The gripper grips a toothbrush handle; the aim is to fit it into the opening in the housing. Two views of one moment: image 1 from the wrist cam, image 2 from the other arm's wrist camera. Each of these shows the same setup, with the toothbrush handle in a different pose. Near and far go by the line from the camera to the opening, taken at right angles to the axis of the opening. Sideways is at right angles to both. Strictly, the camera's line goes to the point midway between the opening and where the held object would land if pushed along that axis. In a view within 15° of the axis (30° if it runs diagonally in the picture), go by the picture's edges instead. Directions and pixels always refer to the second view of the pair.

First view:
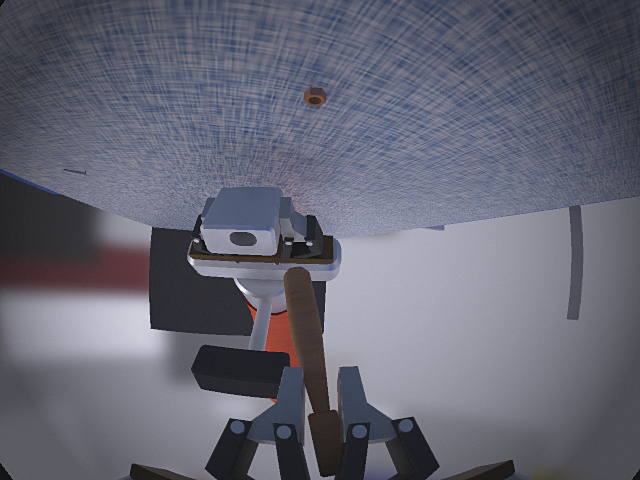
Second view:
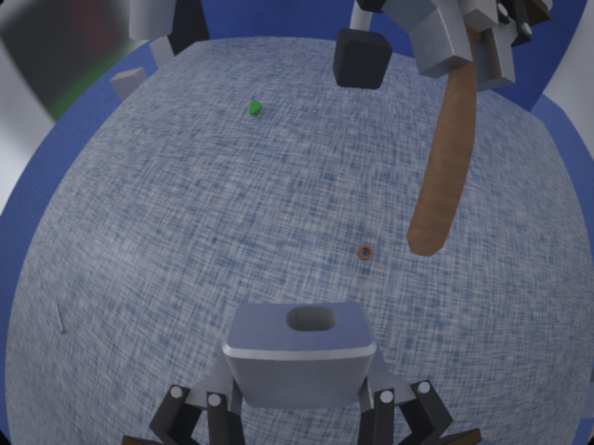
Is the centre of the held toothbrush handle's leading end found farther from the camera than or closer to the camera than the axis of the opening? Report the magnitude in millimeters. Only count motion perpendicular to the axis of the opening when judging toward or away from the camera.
13.4 mm farther
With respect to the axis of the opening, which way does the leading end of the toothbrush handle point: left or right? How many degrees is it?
9.3° left
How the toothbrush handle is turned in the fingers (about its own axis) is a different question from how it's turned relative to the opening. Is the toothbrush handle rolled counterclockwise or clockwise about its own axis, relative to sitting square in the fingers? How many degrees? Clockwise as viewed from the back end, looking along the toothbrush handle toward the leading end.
0.1° counterclockwise

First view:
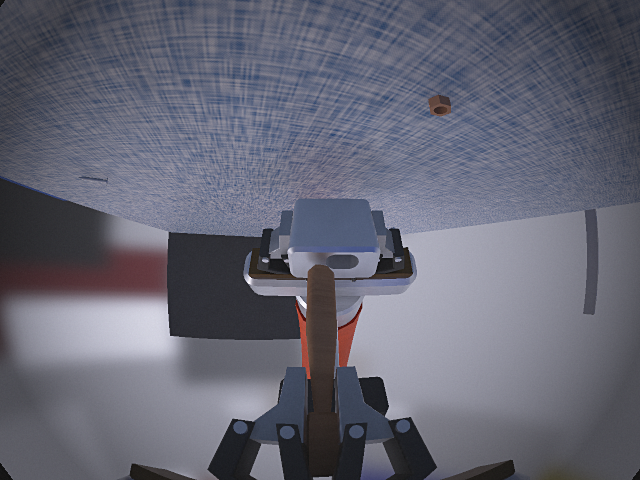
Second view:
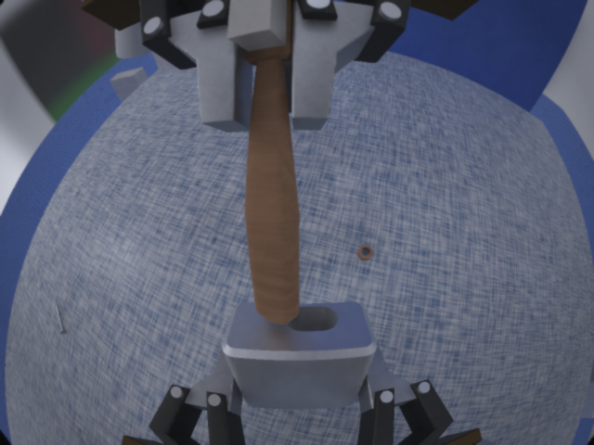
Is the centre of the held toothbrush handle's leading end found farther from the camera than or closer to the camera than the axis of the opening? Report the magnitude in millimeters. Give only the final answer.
1.6 mm closer
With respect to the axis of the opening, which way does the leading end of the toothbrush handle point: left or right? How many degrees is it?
0.8° left
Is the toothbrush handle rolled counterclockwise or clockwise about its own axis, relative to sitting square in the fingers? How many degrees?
15.9° clockwise

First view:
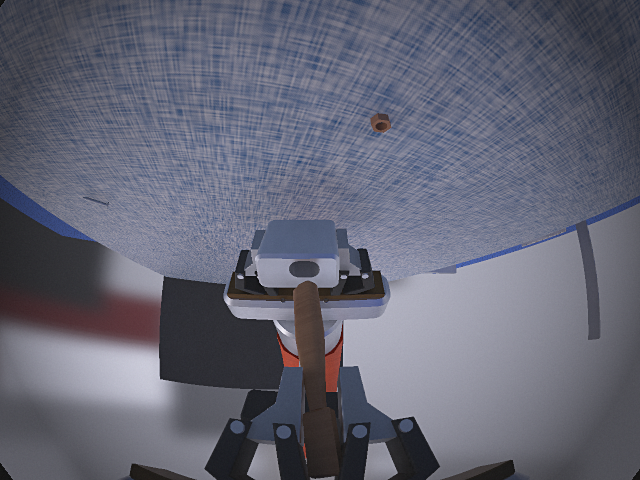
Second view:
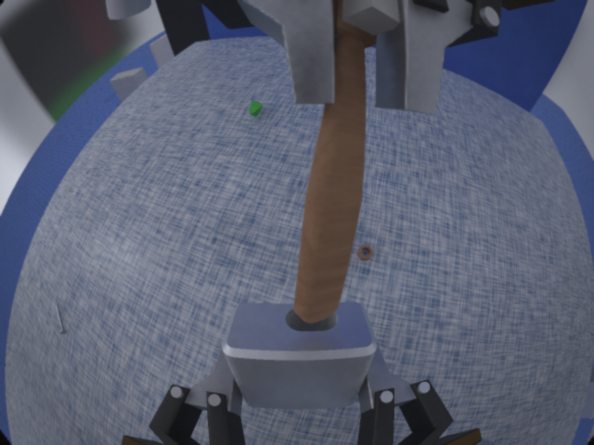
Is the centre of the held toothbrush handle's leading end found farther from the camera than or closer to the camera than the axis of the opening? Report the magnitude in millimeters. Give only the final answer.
5.6 mm closer
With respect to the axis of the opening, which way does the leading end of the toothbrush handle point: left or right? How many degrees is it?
5.8° left
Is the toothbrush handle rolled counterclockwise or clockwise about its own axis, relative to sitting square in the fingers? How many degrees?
27.0° counterclockwise

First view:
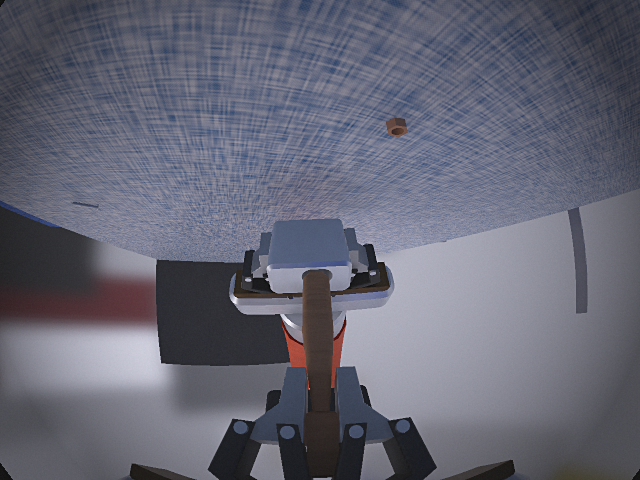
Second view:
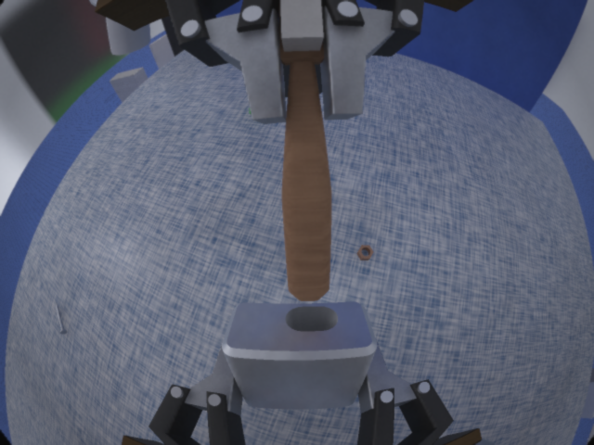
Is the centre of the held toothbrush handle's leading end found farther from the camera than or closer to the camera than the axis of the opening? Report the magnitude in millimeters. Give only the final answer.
6.3 mm farther
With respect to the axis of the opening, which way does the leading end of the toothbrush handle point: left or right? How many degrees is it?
1.5° right
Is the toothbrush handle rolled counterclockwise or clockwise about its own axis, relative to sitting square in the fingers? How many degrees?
0.2° counterclockwise

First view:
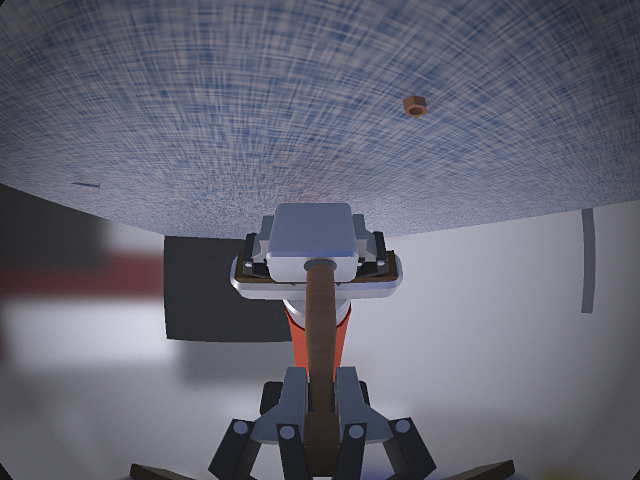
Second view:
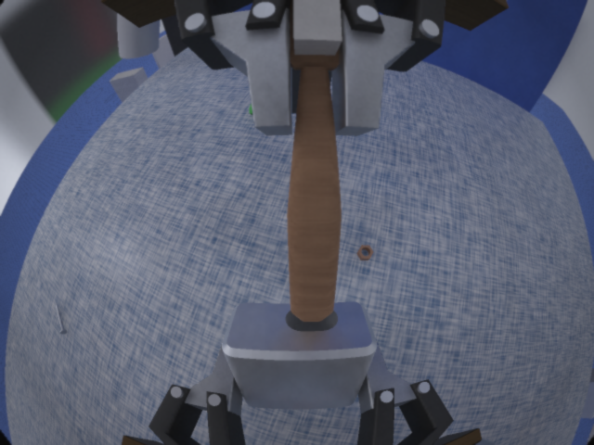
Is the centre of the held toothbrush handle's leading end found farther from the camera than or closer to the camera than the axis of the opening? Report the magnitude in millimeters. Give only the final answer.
0.0 mm
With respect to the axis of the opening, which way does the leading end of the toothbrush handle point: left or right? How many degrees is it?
0.0°
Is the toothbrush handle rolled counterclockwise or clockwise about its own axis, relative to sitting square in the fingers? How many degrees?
0.0°
